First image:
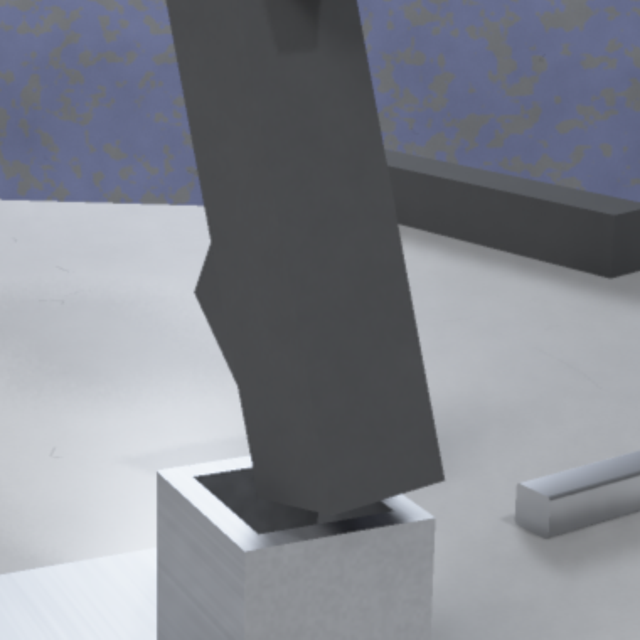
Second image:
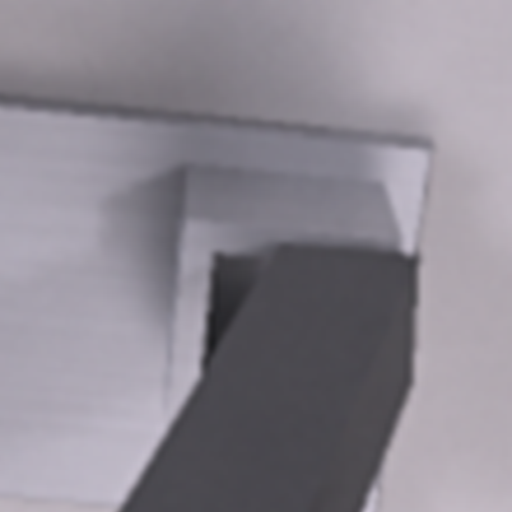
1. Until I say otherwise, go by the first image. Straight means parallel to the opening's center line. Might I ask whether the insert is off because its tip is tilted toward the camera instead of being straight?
Yes

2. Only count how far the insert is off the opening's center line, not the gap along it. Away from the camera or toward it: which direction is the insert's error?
Toward the camera.

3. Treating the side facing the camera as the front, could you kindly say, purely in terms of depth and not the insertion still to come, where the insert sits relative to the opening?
In front of it

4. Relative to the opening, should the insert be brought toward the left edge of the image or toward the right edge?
It should be brought toward the left edge.

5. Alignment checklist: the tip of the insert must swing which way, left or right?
left

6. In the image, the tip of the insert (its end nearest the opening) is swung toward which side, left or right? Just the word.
right

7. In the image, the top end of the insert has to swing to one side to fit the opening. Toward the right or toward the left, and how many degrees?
Toward the right, 11°
